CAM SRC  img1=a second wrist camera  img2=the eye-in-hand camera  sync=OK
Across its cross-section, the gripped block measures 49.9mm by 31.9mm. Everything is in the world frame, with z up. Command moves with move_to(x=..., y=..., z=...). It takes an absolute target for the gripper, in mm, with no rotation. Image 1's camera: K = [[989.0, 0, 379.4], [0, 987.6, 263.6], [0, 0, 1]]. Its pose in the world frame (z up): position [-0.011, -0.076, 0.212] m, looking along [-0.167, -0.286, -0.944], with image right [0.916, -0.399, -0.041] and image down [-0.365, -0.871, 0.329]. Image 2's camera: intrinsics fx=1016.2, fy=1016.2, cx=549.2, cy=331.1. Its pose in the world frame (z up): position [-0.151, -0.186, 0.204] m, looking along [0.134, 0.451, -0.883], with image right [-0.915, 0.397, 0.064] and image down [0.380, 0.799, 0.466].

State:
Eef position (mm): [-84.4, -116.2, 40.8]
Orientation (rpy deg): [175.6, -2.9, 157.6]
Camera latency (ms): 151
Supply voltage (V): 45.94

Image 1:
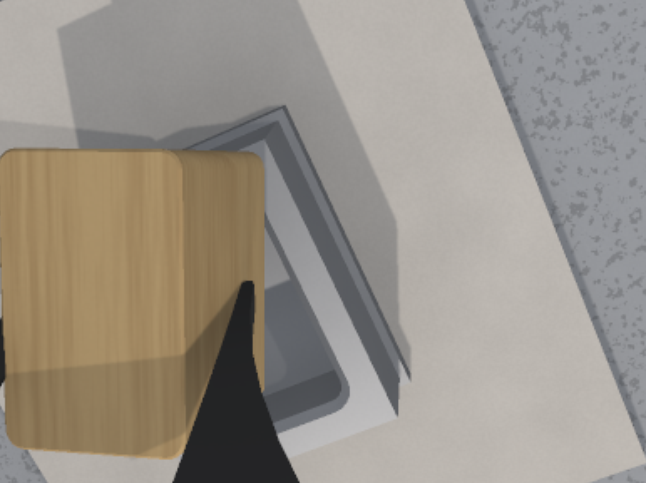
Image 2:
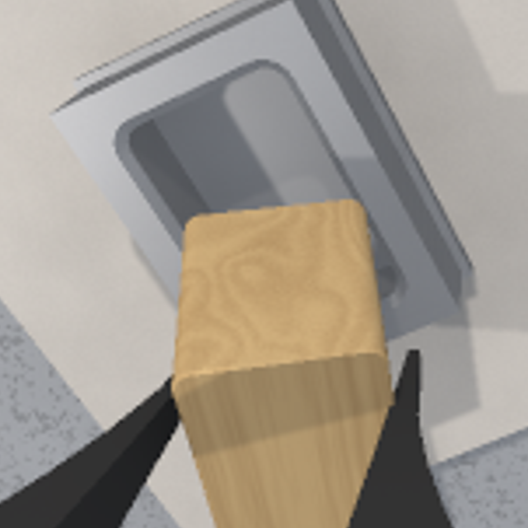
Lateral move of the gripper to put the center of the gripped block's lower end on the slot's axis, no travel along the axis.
move_to(x=-85.9, y=-132.6, z=40.8)
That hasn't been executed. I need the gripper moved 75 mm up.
move_to(x=-84.4, y=-116.2, z=115.8)
